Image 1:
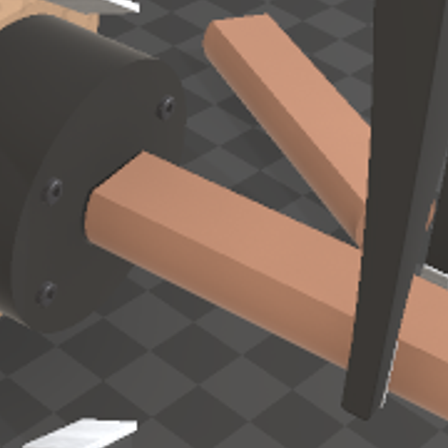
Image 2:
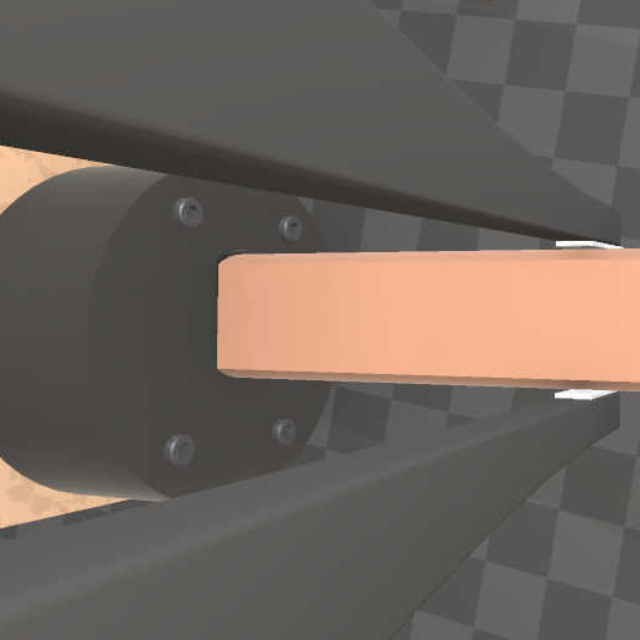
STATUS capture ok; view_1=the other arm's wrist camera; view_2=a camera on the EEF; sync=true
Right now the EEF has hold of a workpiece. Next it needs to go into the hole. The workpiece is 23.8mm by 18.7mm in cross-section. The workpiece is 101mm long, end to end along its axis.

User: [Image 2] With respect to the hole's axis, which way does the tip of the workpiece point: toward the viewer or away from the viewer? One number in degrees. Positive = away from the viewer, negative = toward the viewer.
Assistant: 0
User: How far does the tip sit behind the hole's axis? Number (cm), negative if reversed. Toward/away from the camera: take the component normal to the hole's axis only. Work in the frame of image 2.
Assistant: -0.11
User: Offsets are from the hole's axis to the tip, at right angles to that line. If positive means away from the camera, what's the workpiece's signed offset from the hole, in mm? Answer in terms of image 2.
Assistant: -1.1 mm
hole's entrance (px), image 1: [113, 195]
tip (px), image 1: [116, 195]
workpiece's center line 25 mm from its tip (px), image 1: [211, 240]
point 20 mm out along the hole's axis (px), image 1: [188, 231]
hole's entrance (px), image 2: [242, 312]
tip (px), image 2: [243, 315]
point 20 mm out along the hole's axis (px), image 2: [329, 312]
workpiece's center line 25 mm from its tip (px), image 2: [355, 316]
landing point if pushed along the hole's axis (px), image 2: [237, 315]
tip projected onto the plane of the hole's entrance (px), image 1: [111, 192]
